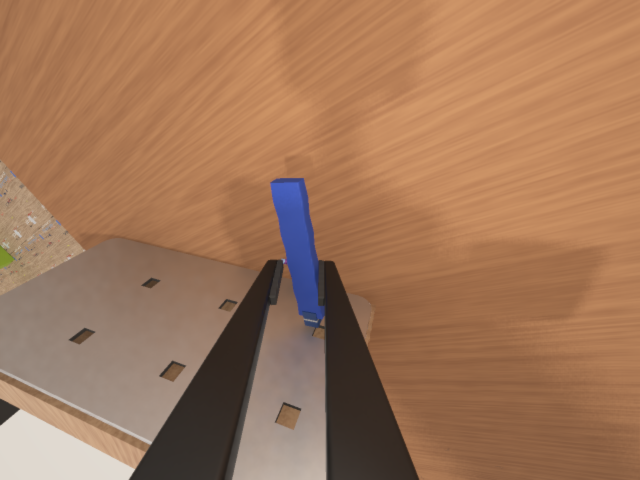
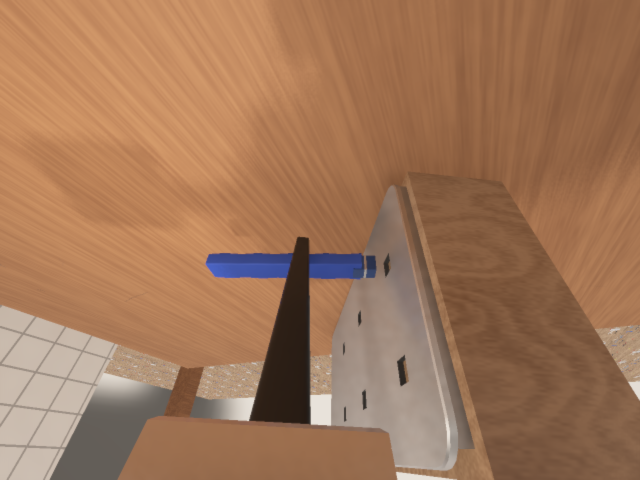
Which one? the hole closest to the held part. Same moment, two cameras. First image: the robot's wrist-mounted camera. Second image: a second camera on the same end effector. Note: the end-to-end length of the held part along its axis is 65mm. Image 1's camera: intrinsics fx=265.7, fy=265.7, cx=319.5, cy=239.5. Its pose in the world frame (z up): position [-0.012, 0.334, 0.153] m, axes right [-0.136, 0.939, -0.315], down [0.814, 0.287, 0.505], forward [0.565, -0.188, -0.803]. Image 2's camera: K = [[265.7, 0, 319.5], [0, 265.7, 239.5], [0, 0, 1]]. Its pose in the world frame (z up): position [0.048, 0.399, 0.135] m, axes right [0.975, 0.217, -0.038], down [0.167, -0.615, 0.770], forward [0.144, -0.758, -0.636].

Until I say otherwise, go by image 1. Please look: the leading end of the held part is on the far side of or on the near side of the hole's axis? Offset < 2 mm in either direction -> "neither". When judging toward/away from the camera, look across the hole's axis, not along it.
Far side
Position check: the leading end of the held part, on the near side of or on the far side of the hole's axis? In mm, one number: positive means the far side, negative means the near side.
3
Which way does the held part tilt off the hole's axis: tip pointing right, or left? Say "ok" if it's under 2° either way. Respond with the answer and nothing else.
Right
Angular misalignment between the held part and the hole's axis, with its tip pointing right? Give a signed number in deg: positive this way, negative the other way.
8.6
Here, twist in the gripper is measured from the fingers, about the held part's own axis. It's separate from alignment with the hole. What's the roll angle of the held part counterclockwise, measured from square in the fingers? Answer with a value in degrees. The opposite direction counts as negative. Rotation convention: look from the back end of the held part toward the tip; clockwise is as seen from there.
-20.7
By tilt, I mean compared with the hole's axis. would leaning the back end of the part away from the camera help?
no
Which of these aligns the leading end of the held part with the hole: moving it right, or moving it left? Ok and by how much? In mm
Right, 3 mm
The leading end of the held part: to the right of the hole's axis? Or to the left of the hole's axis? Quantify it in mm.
Left, 3 mm
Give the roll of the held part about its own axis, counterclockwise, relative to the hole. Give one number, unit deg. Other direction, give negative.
-2.4
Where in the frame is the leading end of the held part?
x=314, y=321
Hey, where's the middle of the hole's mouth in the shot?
x=321, y=332
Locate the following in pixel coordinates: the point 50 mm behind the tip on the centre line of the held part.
x=294, y=221
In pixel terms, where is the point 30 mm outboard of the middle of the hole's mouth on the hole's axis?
x=323, y=281
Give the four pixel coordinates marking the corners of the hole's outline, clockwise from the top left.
x=316, y=324, x=330, y=328, x=326, y=340, x=311, y=336
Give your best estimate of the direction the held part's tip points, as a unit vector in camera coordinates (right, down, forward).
[0.13, 0.87, 0.48]
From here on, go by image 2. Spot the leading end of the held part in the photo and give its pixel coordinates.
x=375, y=266
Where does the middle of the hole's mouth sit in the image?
x=387, y=265
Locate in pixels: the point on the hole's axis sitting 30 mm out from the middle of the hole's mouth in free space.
x=306, y=258
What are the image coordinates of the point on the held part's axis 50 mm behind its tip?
x=249, y=266
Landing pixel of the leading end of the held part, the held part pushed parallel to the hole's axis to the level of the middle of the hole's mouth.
x=383, y=267
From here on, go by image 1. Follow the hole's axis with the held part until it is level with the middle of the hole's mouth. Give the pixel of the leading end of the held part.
x=314, y=326
